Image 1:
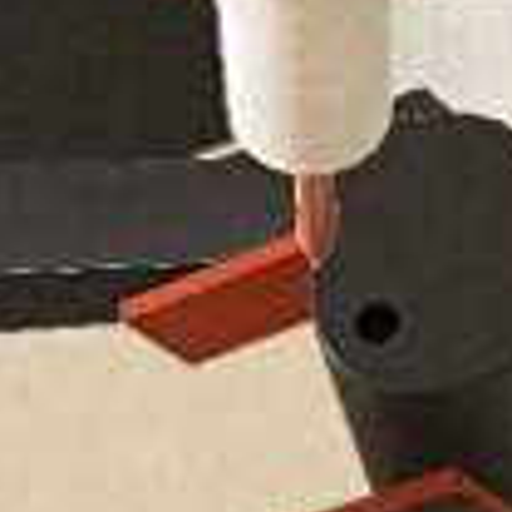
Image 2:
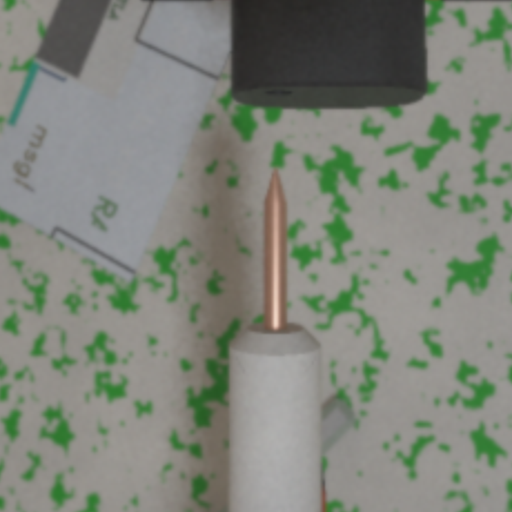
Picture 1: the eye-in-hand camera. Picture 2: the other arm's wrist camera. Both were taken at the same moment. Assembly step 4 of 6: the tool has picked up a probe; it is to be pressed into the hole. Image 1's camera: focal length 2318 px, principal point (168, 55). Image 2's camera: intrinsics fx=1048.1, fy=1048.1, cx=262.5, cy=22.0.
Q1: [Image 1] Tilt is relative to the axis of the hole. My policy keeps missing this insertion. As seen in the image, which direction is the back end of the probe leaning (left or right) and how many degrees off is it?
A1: Right, 8 degrees
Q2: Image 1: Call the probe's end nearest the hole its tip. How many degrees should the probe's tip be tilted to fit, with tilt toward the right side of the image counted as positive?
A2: 8°
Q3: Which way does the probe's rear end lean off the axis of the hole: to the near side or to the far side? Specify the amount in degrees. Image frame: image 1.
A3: 2° to the near side
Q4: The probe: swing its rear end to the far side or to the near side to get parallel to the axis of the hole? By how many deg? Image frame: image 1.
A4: 2° to the far side
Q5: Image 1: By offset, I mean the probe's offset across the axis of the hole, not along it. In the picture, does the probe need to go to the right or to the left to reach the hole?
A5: It needs to go to the right.
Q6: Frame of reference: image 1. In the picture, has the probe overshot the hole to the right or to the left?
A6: It has overshot to the left.
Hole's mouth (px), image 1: (377, 322)
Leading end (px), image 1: (319, 268)
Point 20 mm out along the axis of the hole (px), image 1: (333, 183)
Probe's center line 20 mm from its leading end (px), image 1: (311, 115)
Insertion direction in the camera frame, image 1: [0.23, 0.58, 0.78]
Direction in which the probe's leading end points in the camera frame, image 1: [0.08, 0.59, 0.80]
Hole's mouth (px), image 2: (279, 92)
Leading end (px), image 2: (275, 167)
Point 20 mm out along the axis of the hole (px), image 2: (279, 255)
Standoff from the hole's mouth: 9.7 mm
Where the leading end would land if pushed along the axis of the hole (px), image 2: (275, 89)
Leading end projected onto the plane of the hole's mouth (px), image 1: (341, 332)
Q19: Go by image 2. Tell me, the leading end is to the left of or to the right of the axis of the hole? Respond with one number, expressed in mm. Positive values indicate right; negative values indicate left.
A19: -0.5
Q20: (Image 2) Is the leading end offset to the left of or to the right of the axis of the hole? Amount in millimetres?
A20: 0.5 mm left
